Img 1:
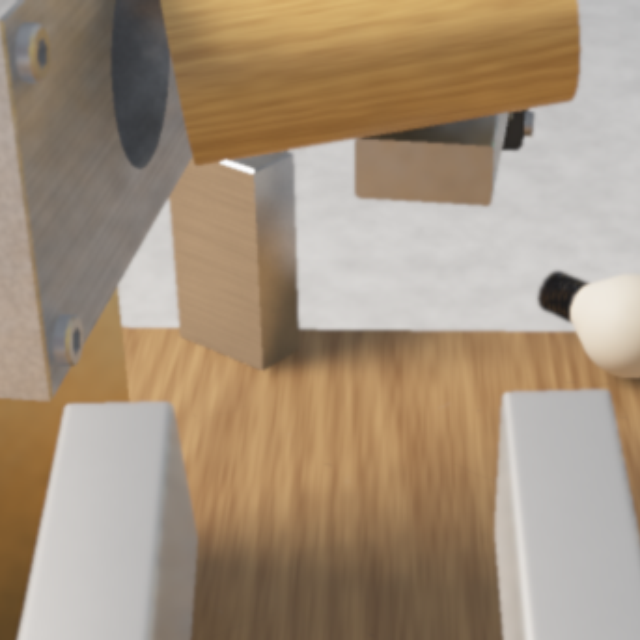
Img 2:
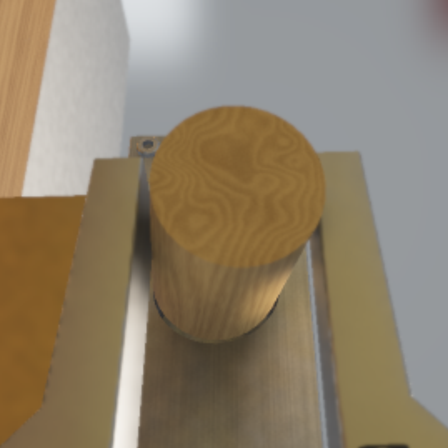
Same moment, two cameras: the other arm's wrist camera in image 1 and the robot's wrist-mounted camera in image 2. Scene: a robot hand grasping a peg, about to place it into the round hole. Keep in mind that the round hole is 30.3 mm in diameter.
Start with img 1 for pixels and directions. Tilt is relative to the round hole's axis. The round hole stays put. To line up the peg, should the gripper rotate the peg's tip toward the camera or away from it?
Rotate the tip 12° away from the camera.

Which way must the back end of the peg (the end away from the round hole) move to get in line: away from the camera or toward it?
Toward it

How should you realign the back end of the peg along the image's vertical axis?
Tilt it down

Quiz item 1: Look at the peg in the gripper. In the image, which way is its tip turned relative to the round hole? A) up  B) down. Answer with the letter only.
B
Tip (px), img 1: [175, 59]
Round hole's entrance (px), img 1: [142, 58]
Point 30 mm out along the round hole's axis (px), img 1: [357, 70]
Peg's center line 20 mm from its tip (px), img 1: [317, 35]
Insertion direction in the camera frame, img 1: [-0.99, -0.08, 0.09]
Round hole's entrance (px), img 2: [216, 285]
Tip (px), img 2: [215, 276]
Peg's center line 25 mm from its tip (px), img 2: [224, 240]
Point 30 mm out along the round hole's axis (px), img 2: [208, 208]
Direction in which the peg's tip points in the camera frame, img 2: [-0.12, 0.41, 0.90]
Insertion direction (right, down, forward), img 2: [0.01, 0.64, 0.77]
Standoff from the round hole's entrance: 4.6 mm
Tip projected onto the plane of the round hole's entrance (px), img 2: [216, 287]
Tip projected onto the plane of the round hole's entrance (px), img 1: [143, 57]

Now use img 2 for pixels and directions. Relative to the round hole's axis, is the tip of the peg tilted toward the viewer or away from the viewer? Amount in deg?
16° away

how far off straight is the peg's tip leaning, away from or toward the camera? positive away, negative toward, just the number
+16°
